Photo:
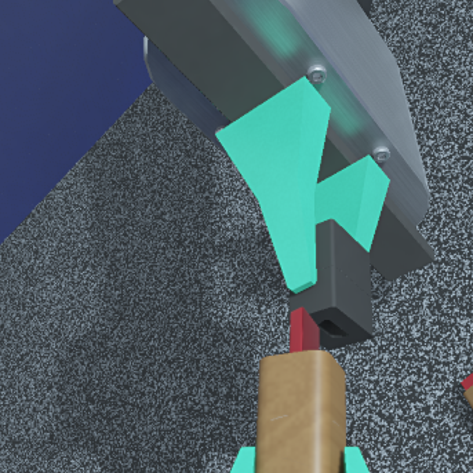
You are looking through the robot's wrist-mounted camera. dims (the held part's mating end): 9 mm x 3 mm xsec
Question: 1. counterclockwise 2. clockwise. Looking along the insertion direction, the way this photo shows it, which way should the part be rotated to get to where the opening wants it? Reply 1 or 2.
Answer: 1
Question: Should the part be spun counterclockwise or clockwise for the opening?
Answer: Counterclockwise
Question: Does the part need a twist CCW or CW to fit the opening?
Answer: It needs a 13° twist CCW.
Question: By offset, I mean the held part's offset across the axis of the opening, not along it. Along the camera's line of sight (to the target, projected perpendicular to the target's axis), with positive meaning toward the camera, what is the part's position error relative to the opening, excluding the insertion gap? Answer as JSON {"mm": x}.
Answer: {"mm": 42.7}
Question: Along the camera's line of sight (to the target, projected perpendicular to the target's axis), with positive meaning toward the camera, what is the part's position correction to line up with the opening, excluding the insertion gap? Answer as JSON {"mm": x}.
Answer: {"mm": -42.7}
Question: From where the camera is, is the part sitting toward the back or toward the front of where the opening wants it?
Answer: front
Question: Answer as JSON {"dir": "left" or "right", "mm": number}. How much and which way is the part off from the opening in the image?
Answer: {"dir": "left", "mm": 5.7}
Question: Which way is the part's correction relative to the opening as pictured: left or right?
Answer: Right
